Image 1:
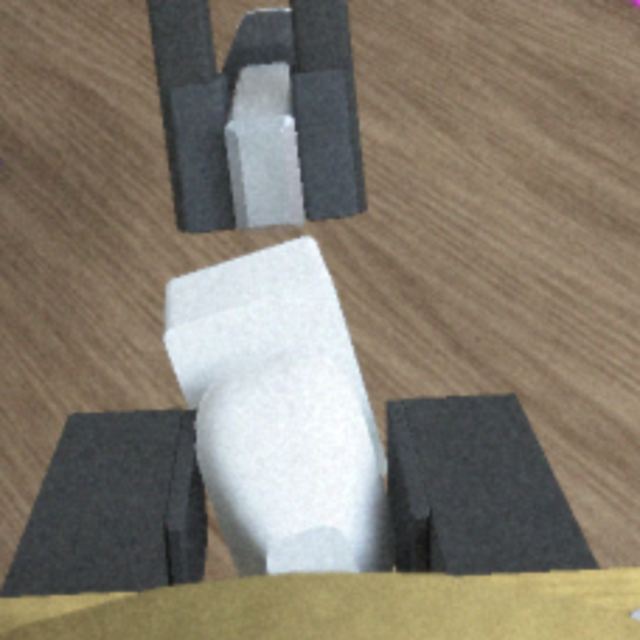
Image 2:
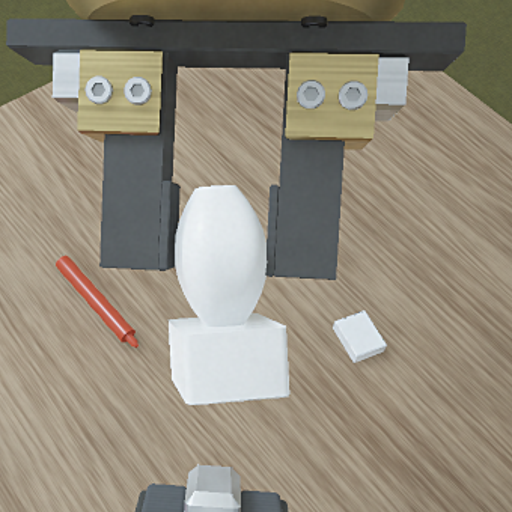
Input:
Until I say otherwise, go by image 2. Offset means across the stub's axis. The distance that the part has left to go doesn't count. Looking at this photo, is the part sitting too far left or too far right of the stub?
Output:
It's sitting too far right.

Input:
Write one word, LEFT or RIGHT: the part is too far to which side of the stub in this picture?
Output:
RIGHT

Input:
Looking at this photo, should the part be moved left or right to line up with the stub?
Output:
It should be moved left.

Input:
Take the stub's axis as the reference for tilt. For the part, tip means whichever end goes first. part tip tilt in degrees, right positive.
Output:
6.4

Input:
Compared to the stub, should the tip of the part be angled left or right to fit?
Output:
Left.

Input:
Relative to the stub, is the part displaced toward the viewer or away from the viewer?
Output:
Away from the viewer

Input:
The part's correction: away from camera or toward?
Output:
Toward the camera.

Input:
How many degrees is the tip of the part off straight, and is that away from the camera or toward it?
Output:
2.4°, toward the camera
